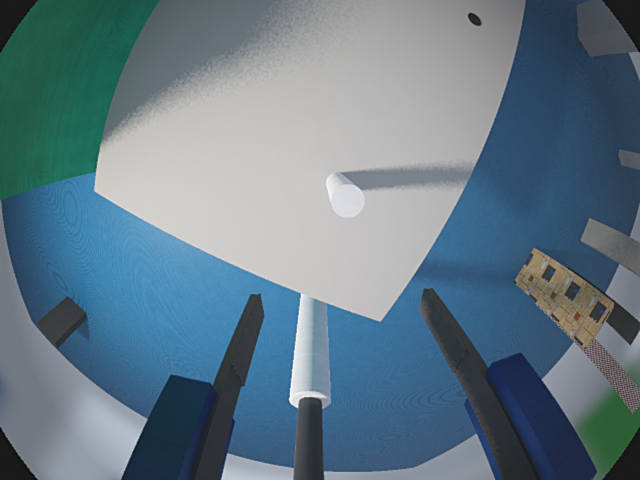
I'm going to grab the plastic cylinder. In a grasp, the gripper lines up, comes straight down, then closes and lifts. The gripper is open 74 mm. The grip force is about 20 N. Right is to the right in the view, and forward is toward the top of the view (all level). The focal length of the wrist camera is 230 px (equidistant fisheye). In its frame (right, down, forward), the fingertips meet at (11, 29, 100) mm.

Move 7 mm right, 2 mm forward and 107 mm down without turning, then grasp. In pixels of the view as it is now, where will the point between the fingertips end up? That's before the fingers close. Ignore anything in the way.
(340, 227)

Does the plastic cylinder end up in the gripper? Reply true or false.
false

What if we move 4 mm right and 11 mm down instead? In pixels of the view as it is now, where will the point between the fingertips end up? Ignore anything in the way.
(350, 290)

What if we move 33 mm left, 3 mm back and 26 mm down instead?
(280, 279)
